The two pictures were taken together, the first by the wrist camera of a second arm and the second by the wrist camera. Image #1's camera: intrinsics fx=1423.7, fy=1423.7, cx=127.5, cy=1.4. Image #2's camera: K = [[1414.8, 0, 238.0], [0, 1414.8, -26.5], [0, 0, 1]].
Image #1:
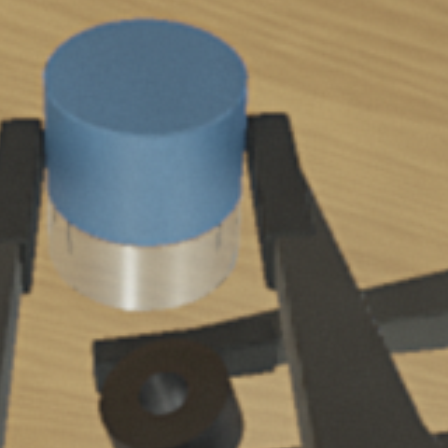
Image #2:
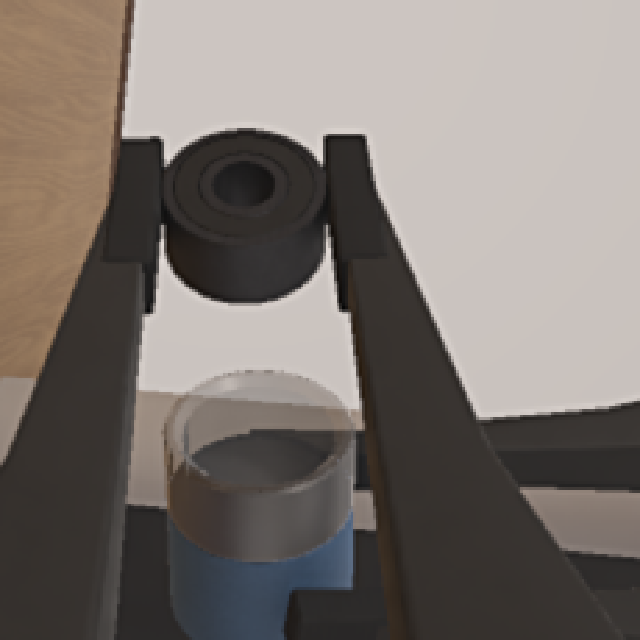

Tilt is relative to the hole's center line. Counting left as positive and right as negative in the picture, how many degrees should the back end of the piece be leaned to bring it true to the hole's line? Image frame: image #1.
16°

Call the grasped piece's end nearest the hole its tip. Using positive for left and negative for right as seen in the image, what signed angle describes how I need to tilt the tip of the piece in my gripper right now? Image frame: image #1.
-16°

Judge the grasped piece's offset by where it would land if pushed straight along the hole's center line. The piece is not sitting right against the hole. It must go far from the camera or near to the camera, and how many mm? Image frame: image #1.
Near to the camera, by 2 mm.

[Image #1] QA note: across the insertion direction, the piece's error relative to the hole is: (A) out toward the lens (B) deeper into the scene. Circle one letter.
B

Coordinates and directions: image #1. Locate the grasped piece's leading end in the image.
(163, 392)

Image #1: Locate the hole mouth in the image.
(143, 244)

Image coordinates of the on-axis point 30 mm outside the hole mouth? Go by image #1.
(141, 396)

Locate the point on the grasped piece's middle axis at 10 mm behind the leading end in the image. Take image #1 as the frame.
(179, 433)

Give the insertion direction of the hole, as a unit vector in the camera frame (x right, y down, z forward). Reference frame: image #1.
[0.00, -0.85, -0.53]

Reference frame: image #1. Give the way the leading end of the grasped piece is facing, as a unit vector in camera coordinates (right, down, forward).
[-0.27, -0.79, -0.55]

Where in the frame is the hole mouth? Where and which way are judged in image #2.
(259, 427)

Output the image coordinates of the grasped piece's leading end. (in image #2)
(245, 241)

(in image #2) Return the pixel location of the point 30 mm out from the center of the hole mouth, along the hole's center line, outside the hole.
(256, 235)

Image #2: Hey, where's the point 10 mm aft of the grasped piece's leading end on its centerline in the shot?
(244, 184)

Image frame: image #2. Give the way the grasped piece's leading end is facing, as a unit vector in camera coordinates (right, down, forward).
[0.01, 0.80, 0.60]

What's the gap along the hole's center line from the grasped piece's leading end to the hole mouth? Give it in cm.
3.1 cm

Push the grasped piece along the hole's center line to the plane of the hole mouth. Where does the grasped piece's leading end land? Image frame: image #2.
(248, 444)

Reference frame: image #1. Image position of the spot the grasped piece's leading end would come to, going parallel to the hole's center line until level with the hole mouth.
(166, 234)
